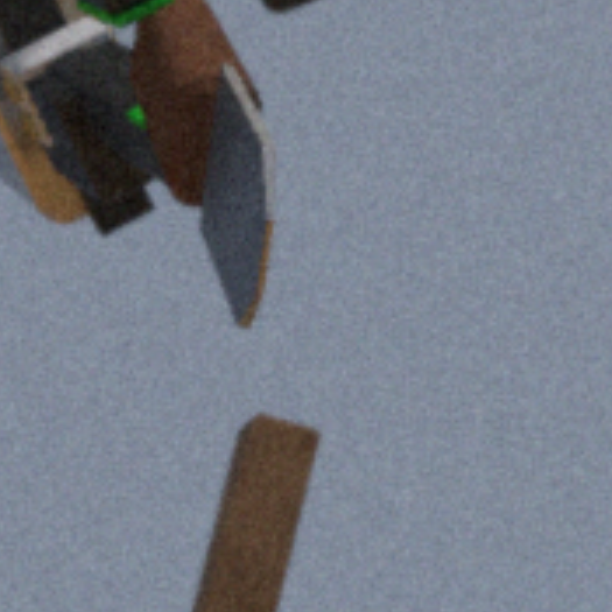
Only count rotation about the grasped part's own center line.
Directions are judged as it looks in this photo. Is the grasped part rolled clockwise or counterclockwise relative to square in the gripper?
Clockwise
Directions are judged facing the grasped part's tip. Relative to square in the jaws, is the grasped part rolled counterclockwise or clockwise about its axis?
Clockwise
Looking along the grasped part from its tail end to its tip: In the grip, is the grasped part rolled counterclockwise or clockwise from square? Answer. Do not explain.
Counterclockwise
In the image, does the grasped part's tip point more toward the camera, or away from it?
Toward
